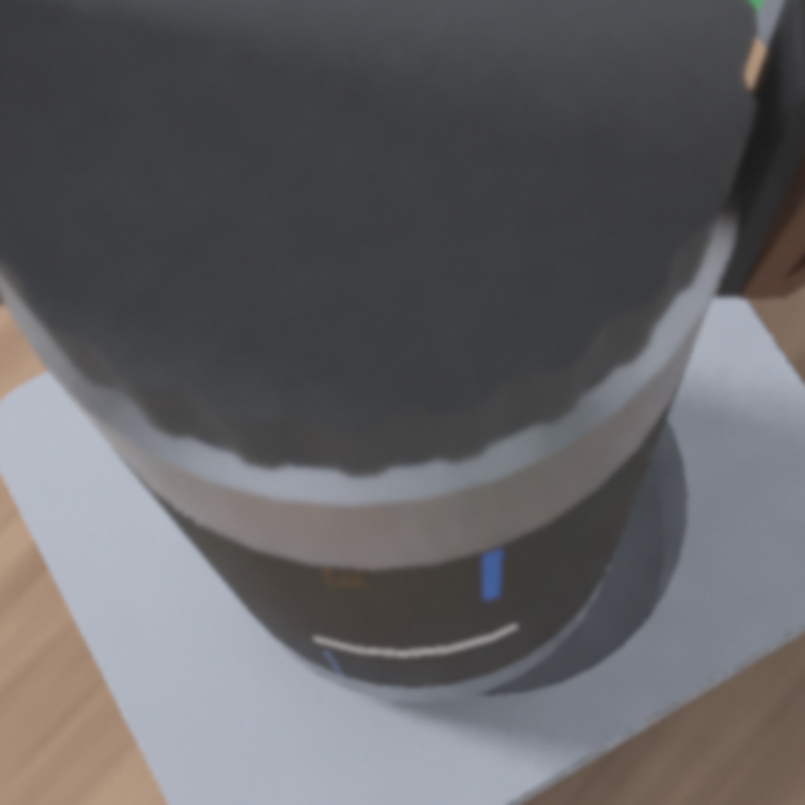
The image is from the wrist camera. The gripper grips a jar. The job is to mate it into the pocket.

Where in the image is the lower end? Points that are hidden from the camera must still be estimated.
[421, 504]
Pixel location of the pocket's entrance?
[489, 494]
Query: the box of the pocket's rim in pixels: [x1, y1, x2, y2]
[292, 310, 687, 693]
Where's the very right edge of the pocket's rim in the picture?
[687, 494]
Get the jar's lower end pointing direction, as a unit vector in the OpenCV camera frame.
[0.01, 0.31, 0.95]
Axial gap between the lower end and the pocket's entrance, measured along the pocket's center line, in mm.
Can't tell exactly from nearly end-on: about 0 to 16 mm. A look from the side would settle it.
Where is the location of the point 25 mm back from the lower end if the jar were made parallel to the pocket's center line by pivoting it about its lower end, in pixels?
[417, 463]
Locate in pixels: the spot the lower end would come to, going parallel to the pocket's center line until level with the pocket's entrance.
[421, 513]
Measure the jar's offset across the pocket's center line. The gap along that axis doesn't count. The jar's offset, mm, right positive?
-11 mm
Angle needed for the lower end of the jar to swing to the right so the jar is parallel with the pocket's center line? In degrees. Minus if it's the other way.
-1
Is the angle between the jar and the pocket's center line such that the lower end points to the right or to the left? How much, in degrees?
1° right
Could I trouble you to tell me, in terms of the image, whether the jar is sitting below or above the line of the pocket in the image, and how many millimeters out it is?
Below, 3 mm
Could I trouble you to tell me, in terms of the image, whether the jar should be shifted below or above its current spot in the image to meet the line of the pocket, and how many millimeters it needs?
Above, 3 mm
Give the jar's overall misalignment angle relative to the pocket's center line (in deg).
1
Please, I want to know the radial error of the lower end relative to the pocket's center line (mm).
11
